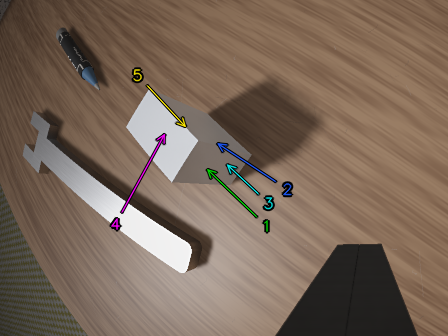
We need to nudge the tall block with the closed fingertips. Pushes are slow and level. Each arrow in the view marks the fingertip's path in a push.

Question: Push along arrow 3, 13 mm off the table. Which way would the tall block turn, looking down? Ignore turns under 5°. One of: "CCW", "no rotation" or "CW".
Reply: no rotation
